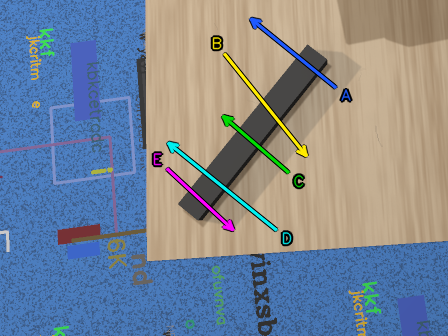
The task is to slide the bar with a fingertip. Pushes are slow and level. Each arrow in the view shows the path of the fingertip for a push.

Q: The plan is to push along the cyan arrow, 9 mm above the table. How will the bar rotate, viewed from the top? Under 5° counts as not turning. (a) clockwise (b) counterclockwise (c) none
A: a
